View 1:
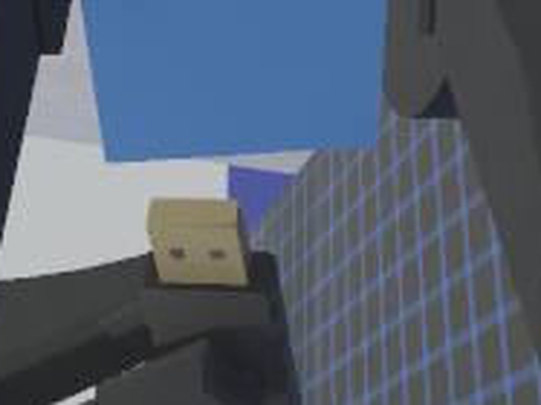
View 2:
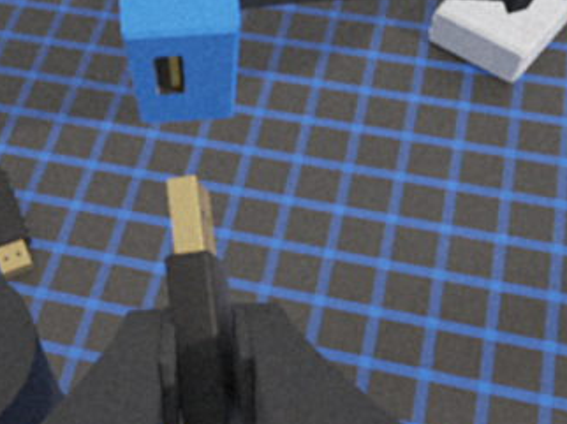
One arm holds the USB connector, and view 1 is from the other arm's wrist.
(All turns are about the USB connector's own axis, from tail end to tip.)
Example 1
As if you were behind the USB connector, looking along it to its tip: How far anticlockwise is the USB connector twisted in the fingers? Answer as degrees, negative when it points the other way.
+10

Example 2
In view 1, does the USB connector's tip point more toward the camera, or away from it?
Toward
